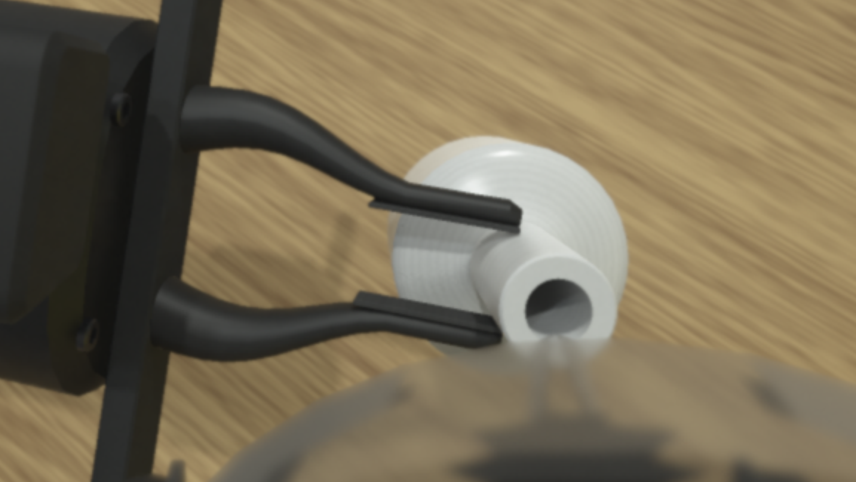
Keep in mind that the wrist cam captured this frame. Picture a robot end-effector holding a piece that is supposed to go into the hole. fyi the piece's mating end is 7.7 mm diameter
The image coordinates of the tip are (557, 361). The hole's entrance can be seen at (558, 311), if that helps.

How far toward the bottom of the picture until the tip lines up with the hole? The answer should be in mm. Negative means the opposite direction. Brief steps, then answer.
Tip at (557, 361), hole at (558, 311)
Gap along the axis ≈ 13.8 mm
Pushed straight in, it lands at (534, 330)
Its miss has a component of 18.9 px toward the bottom of the picture
Scale that way ≈ 7.49 px/mm
Offset = 18.9 / 7.49 = 2.5 mm
Answer: -2.5
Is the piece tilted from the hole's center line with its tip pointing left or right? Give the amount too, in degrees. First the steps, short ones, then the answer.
Tip at (557, 361)
30 mm back along its center line: (571, 470)
If it were straight, that would be at (639, 469)
The difference has a component of 66.9 px left
At about 12.31 px/mm, that's 66.9 / 12.31 = 5.4 mm
Its rear end leans asin(5.4 / 30) = 10° that way, so its tip points right
Answer: right, 10°
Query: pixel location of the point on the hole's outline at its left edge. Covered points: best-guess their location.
(524, 311)
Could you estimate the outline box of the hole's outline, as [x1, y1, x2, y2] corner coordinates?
[524, 278, 592, 344]
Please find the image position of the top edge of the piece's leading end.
(558, 335)
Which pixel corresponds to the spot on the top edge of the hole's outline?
(558, 278)
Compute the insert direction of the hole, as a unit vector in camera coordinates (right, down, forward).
[0.06, -0.03, 1.00]
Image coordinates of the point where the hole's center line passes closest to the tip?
(585, 340)
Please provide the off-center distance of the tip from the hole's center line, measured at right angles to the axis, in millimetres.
4.0 mm
